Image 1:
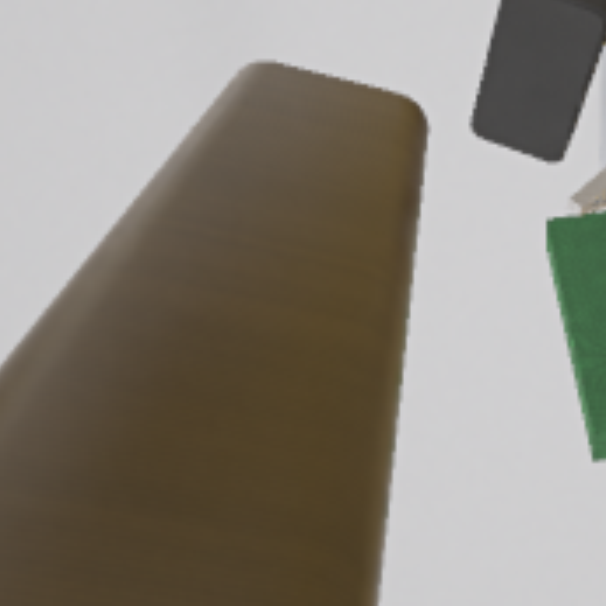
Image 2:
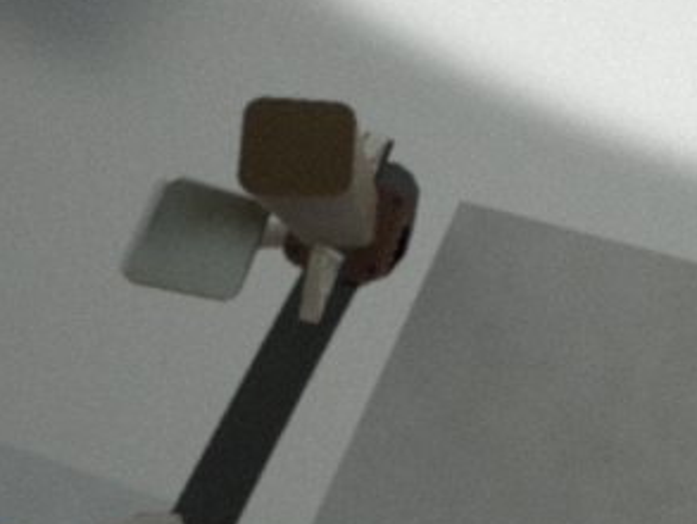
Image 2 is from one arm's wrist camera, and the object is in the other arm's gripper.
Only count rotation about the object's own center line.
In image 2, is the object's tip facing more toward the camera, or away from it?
toward
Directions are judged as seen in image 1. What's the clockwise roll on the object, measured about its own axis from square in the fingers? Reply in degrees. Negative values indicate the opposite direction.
16
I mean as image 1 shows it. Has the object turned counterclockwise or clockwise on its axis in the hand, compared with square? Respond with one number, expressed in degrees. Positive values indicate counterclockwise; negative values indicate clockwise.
-16
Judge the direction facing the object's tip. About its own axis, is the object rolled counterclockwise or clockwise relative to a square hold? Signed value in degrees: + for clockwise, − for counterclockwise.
-16
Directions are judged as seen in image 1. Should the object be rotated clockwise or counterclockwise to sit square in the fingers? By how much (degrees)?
16° counterclockwise
